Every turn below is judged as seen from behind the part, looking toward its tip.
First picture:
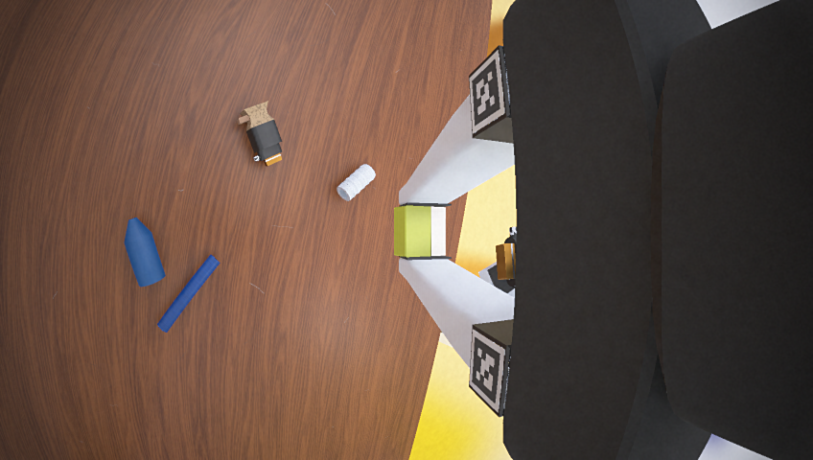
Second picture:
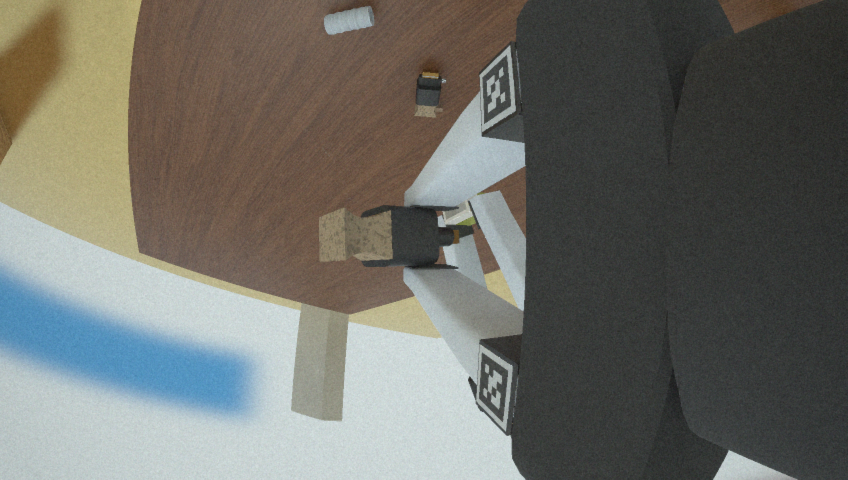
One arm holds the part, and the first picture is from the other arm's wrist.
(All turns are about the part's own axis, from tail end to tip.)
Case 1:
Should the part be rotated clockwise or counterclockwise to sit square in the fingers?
clockwise
